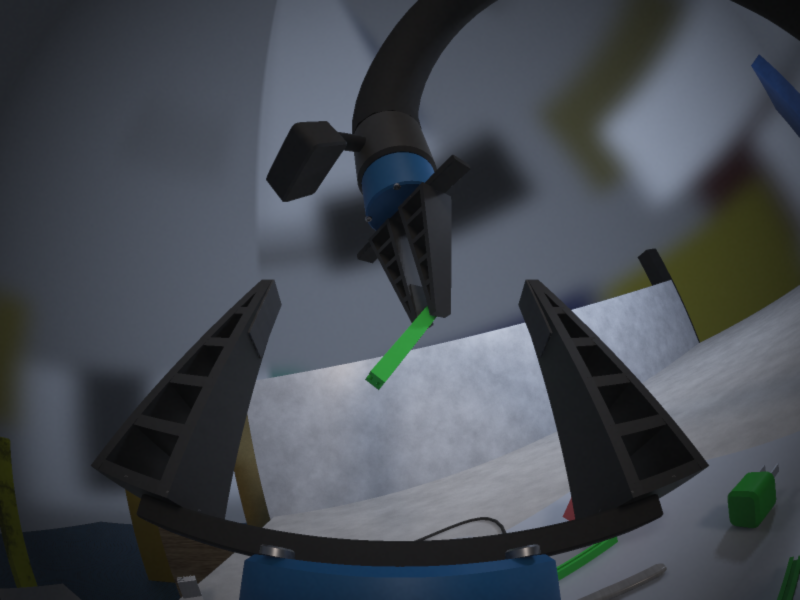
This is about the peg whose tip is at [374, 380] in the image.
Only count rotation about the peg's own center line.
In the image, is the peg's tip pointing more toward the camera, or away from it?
Toward

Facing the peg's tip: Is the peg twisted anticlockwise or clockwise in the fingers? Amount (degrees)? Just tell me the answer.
Anticlockwise, 17 degrees

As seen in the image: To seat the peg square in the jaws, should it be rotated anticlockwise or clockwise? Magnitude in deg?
Clockwise, 17 degrees
